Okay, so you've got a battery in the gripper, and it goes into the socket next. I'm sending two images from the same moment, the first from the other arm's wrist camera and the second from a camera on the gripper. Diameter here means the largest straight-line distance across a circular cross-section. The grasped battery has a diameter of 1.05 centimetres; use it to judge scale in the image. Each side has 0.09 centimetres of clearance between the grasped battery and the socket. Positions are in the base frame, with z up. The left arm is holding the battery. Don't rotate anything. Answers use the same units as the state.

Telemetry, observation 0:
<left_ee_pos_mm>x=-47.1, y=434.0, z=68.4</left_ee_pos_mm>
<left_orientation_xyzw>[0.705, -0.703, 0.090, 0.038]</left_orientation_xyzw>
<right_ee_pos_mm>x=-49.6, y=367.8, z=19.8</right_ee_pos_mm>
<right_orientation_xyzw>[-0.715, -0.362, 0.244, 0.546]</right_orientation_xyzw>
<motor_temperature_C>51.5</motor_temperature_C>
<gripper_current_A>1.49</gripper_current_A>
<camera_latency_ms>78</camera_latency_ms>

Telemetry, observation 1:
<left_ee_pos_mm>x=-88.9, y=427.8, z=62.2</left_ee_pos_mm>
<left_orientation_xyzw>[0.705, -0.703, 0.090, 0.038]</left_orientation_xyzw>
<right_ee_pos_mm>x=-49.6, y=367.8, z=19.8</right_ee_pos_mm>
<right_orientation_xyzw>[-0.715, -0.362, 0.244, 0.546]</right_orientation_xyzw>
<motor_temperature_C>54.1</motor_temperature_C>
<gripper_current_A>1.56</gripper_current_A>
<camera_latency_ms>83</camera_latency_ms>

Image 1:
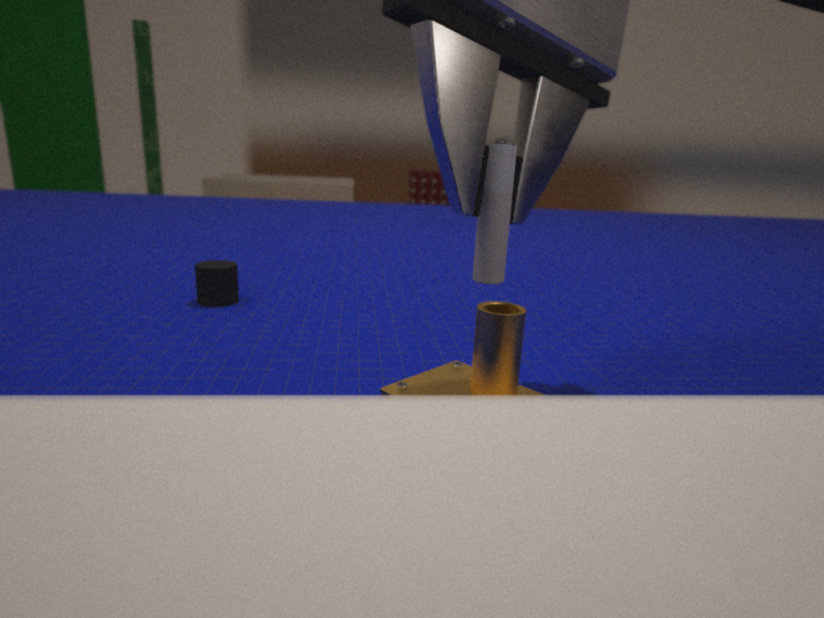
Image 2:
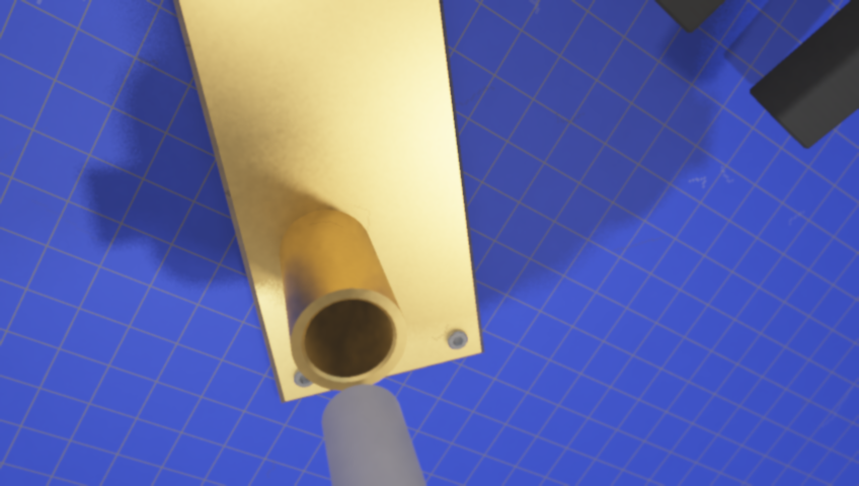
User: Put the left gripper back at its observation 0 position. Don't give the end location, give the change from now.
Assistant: x=41.8, y=6.2, z=6.2
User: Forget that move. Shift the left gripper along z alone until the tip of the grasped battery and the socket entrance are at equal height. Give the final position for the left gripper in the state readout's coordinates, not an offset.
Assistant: x=-88.9, y=427.8, z=54.5
